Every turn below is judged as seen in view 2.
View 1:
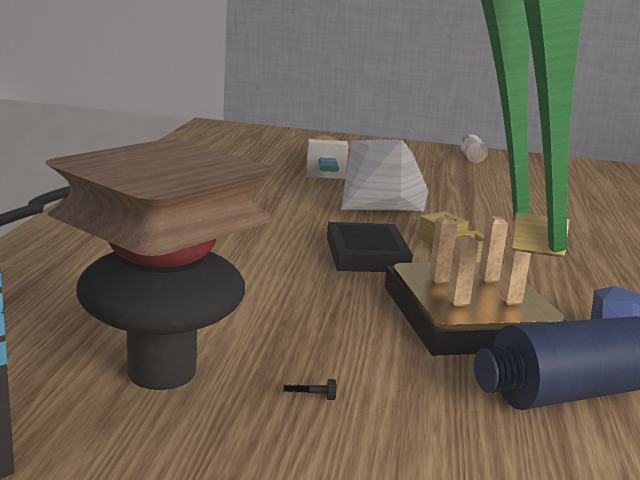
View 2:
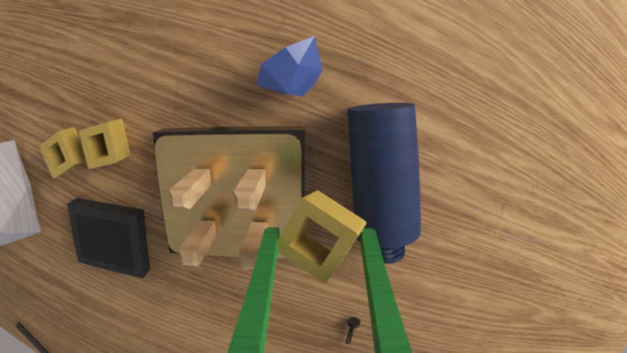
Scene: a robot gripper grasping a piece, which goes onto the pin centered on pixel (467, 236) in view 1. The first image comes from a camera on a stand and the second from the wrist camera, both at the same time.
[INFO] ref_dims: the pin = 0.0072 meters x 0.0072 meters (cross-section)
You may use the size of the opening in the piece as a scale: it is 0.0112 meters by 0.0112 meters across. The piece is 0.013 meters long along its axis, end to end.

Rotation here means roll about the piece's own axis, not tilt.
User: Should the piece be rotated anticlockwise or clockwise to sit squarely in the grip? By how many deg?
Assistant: Anticlockwise, 29°
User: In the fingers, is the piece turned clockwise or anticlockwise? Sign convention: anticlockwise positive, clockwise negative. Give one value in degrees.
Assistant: -29
